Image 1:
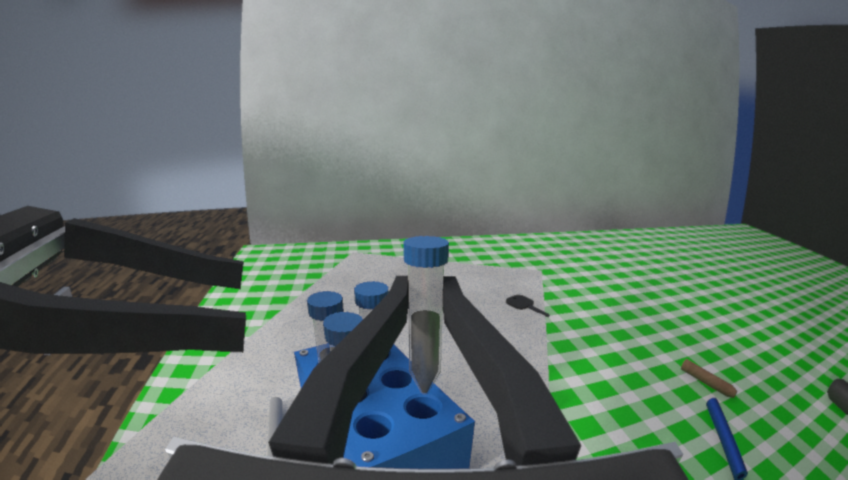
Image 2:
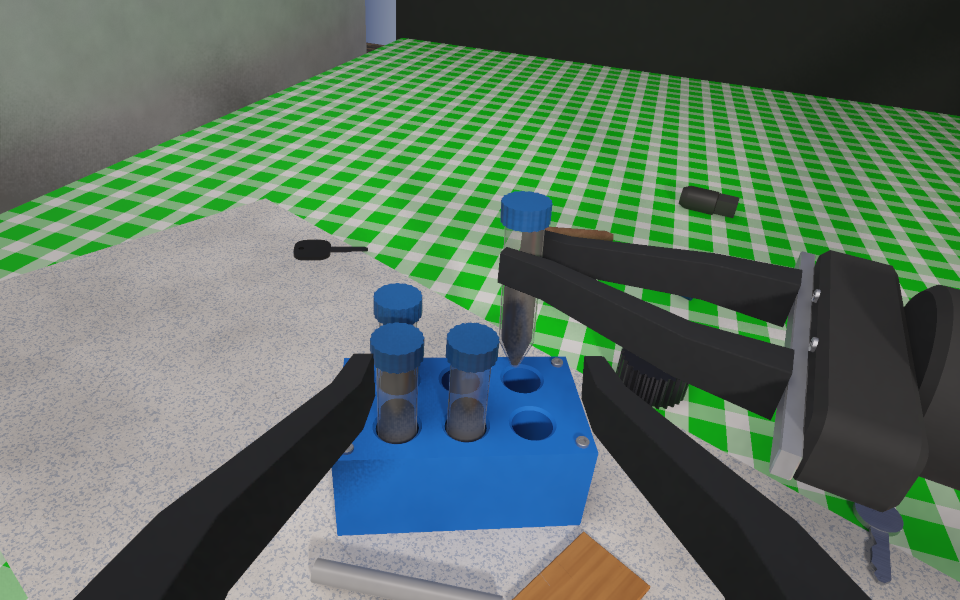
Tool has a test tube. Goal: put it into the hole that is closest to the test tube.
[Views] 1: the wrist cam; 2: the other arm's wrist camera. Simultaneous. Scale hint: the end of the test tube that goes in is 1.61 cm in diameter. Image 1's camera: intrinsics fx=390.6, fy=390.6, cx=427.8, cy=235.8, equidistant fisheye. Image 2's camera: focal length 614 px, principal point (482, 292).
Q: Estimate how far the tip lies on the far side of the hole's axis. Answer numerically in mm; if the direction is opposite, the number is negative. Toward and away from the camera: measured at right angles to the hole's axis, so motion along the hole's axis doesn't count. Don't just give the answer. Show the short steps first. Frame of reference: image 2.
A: Image 2: tip at (514, 364), hole at (522, 378)
Image 1: tip at (424, 392), hole at (422, 405)
Let g be the gap along the axis, d the offset away from image 2's camera, and s the offset to the right in image 2
s ≈ -4.3 mm
In image 2 it looks 5.6 mm out along the axis: 0.76 g + 0.65 d + 0.01 s = 5.6
In image 1 it looks 1.0 mm across the axis (right is positive): 0.95 d + 0.31 s = 1.0
Solving: g = 5.3 mm, d = 2.5 mm
Answer: 2.5

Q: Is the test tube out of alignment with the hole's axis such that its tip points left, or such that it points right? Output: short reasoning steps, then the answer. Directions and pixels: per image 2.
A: Tip at (514, 364)
50 mm back along its center line: (521, 271)
If it were straight, that would be at (526, 272)
The difference has a component of 5.5 px left
At about 2.39 px/mm, that's 5.5 / 2.39 = 2.3 mm
Its tail end leans asin(2.3 / 50) = 3° that way, so its tip points right
Answer: right
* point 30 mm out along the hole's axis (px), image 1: (423, 360)
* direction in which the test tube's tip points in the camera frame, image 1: [-0.01, 0.97, 0.25]
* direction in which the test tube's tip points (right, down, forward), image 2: [-0.03, 0.85, 0.53]
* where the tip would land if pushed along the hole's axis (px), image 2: (513, 373)
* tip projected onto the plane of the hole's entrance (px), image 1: (424, 399)
